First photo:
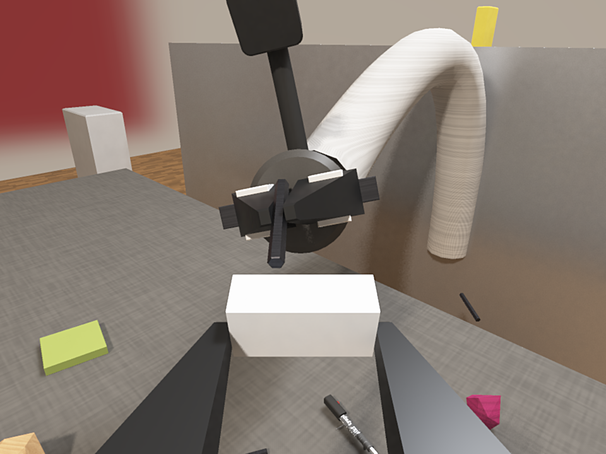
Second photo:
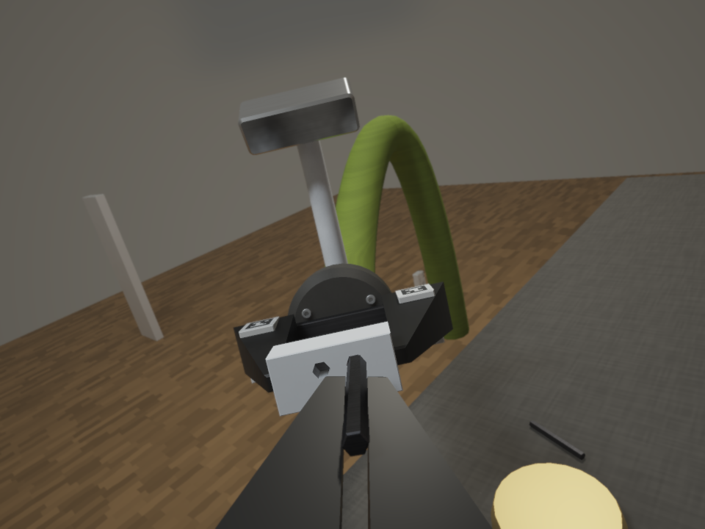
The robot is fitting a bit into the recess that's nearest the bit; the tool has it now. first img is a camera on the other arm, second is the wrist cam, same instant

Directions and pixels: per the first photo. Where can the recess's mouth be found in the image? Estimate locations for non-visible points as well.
(278, 291)

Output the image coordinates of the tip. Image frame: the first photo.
(275, 263)

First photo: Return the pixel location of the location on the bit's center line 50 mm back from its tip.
(281, 187)

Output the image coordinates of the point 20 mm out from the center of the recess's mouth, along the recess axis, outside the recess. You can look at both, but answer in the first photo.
(281, 252)

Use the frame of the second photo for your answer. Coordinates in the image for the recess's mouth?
(355, 363)

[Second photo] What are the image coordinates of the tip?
(356, 363)

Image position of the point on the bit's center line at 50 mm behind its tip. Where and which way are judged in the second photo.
(355, 437)

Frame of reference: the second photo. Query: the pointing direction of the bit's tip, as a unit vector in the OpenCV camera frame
[0.01, -0.12, 0.99]

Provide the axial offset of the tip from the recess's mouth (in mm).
10.4 mm

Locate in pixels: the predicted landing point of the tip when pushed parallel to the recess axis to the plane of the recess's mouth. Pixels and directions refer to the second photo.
(356, 353)

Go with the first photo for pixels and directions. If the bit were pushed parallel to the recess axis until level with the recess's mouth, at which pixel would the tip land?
(274, 284)

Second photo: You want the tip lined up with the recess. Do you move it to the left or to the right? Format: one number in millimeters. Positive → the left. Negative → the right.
+0.5

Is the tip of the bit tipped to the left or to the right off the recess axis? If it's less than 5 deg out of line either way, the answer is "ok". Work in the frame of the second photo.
ok
